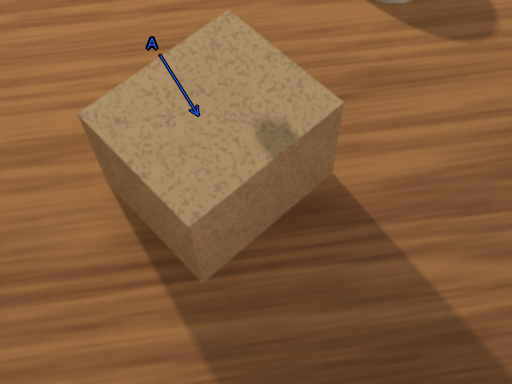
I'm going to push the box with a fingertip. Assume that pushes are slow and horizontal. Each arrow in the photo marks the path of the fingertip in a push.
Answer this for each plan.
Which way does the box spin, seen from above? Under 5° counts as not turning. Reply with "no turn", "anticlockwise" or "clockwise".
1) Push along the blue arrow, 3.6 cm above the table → no turn
